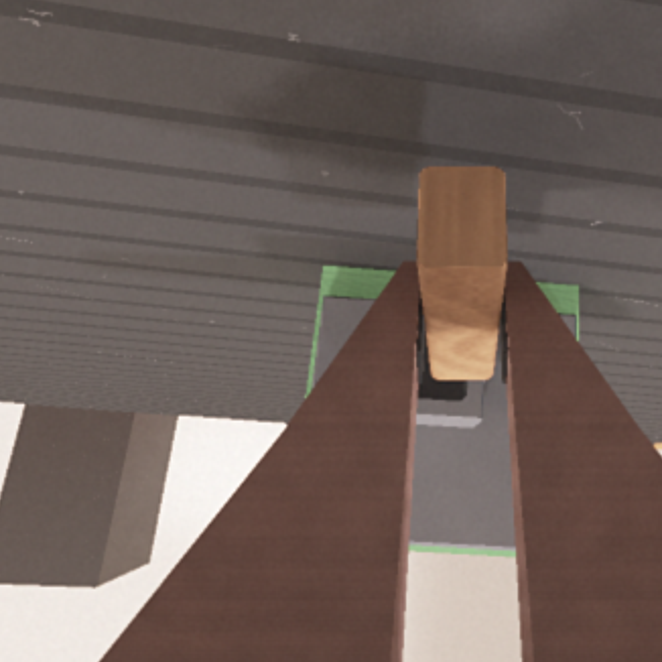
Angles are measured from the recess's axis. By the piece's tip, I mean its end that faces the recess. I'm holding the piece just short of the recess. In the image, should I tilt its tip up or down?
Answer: Up

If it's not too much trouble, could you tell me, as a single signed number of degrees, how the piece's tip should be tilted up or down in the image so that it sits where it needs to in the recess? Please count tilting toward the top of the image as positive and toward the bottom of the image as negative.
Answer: +8°

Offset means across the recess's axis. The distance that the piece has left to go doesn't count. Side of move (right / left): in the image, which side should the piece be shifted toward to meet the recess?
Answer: Left

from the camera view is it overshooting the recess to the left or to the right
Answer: to the right

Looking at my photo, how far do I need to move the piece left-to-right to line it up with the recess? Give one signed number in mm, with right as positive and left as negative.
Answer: -3.3 mm

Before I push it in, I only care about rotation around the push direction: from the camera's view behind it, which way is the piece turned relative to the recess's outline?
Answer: Counterclockwise

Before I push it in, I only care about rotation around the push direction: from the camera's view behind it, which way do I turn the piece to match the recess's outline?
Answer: Clockwise

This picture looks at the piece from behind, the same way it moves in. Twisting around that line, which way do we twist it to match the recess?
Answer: Clockwise.

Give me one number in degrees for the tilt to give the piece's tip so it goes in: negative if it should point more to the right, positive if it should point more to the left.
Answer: +5°
